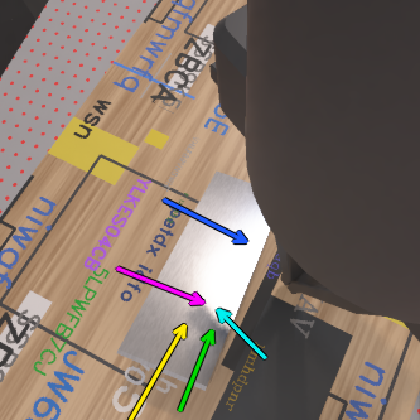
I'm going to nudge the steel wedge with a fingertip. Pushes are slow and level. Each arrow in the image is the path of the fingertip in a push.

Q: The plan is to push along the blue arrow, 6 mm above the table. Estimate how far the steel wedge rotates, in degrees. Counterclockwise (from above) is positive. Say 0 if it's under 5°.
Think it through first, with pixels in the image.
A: The push goes from [164, 200] to [245, 241].
In the image, it goes mostly right.
The center of mass is at [201, 292].
The push's line passes above the center of mass.
Pushing right, above the center of mass, turns it clockwise.
Answer: -33
